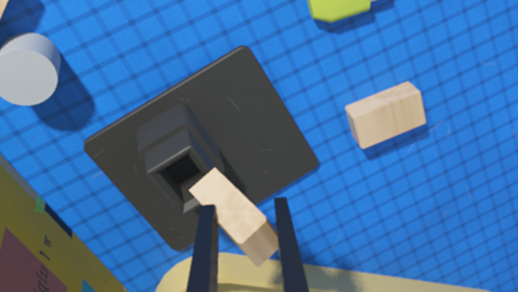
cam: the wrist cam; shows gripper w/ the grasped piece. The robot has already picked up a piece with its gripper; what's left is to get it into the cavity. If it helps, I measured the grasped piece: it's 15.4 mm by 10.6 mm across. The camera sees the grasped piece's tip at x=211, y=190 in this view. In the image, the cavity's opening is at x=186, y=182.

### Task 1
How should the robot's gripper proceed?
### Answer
Tilt the piece's tail end 20.7° left and 7.1° to the near side, pivoting on its tip. Move the piece 7 mm left and 1 mm to the far side. Then guide it straight in.
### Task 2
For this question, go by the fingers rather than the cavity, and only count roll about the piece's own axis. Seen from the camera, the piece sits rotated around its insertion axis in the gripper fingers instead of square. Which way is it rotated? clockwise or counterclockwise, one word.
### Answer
counterclockwise
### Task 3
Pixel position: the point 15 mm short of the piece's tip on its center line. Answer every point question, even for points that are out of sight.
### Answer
x=236, y=216
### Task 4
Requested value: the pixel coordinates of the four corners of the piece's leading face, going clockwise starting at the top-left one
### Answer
x=190, y=188, x=213, y=169, x=230, y=192, x=209, y=211
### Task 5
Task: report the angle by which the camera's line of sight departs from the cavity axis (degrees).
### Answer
34.2°
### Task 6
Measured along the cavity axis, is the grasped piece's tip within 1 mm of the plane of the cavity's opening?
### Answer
No
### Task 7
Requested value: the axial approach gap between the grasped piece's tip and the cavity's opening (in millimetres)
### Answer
9 mm
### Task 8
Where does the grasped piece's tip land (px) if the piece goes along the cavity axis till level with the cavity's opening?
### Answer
x=207, y=175
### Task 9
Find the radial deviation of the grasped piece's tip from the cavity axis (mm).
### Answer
7 mm
